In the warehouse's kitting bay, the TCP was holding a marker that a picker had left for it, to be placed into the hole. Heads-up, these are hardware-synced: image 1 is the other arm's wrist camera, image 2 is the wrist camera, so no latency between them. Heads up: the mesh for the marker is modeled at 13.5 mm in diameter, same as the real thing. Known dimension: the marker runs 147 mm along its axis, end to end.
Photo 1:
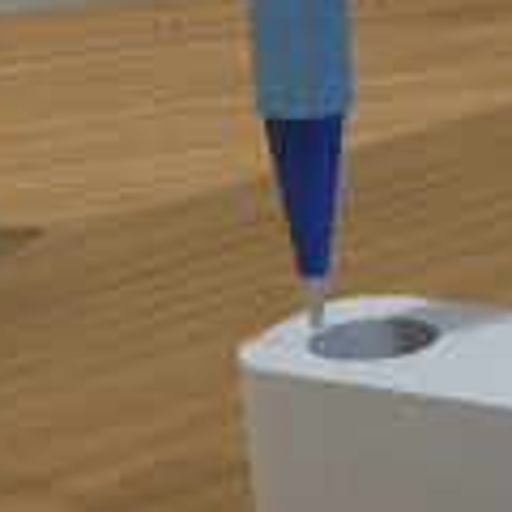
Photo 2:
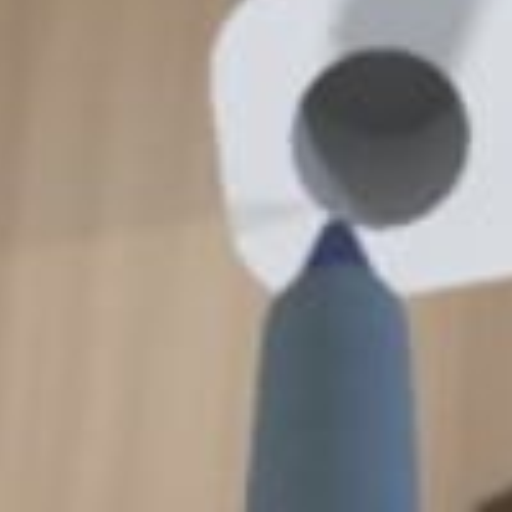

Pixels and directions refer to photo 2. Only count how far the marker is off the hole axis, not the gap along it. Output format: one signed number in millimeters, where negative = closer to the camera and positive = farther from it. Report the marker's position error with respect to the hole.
7.0

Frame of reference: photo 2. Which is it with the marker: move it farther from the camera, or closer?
Move it closer to the camera, 7.0 mm.

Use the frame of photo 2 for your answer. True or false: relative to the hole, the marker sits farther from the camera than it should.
True

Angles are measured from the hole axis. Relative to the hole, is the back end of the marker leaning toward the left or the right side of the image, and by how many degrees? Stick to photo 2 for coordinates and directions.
Toward the right side, 2 degrees

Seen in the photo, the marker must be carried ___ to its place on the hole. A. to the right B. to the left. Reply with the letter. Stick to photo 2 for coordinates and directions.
A

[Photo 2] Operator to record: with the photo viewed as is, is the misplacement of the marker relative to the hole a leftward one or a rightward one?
Leftward

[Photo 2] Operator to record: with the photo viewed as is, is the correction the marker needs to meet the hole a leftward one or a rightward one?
Rightward
